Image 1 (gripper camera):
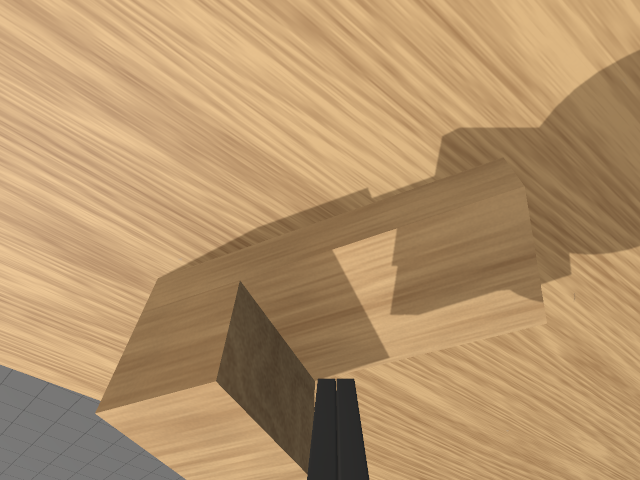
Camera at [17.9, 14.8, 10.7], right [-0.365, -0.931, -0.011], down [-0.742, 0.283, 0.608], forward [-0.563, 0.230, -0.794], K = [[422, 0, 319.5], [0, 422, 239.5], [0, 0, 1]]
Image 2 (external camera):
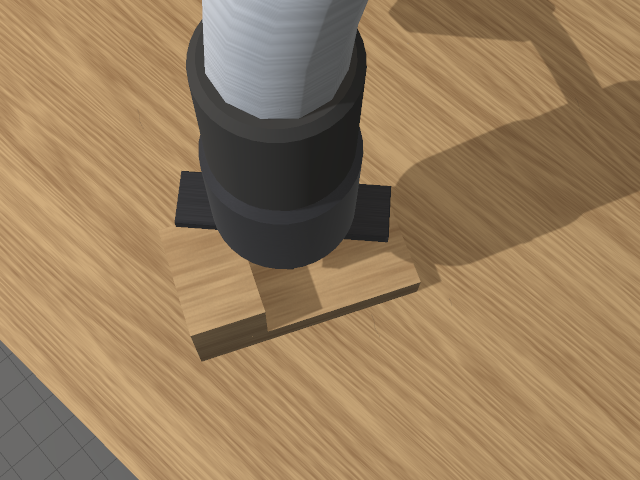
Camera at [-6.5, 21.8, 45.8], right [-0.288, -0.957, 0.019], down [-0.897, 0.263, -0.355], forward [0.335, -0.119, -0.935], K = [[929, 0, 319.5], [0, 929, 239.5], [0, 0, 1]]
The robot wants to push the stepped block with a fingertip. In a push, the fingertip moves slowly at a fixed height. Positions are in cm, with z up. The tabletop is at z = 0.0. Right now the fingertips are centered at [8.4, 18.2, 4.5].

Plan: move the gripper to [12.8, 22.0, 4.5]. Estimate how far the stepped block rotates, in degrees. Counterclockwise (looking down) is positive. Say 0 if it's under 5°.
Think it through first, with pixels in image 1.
The push goes from [335, 401] to [107, 329].
In image 1, it goes mostly left.
The center of mass is at [299, 335]. Projected to the push's height, it's at [294, 414].
The push's line passes above the center of mass.
Pushing left, above the center of mass, turns it counterclockwise.
Answer: 13
